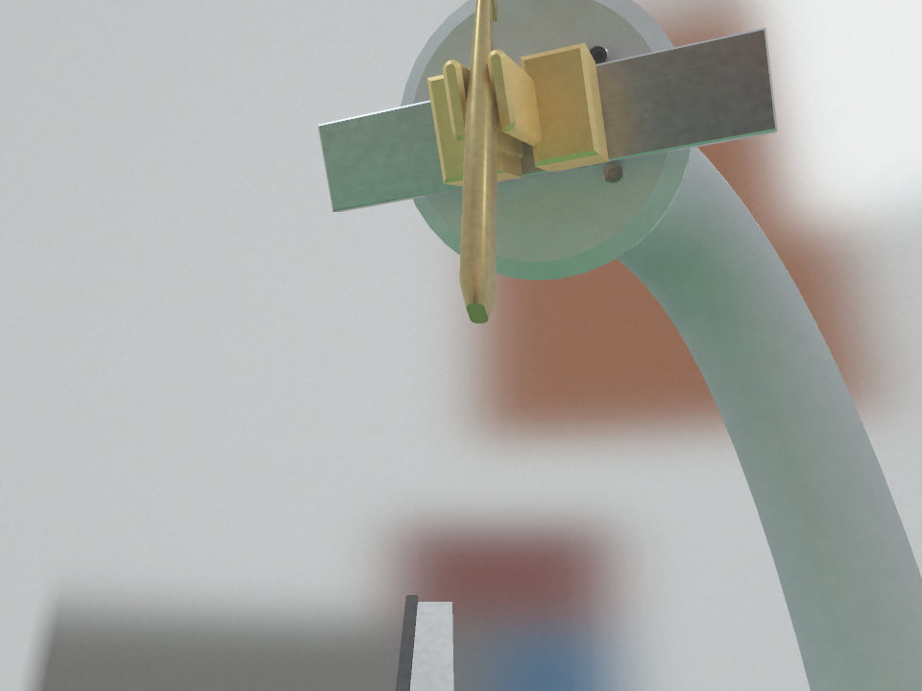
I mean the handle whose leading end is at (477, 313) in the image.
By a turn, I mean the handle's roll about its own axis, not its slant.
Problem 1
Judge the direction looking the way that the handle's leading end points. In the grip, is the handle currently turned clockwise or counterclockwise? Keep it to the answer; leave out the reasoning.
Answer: Counterclockwise

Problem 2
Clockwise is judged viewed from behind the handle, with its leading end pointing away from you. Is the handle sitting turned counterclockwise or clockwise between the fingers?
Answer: Counterclockwise

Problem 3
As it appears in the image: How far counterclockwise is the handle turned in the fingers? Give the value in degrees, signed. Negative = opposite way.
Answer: -6

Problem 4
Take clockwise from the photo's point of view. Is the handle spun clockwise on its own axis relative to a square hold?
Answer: Yes
